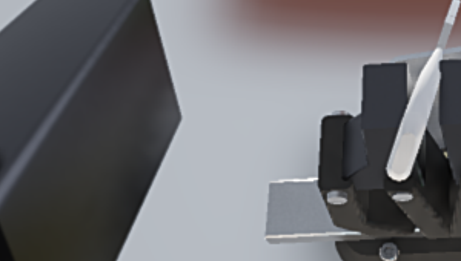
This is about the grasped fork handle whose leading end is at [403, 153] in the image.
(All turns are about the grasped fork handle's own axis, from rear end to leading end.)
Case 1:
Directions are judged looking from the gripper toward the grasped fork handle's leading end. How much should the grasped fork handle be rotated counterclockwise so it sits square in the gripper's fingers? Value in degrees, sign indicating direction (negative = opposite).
-23
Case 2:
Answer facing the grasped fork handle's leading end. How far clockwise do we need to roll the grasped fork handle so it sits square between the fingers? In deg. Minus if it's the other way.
-23
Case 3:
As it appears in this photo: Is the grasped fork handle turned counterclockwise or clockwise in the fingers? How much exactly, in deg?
clockwise, 23°
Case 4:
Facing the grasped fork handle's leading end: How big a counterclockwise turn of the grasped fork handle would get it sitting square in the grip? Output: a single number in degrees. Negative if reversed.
23
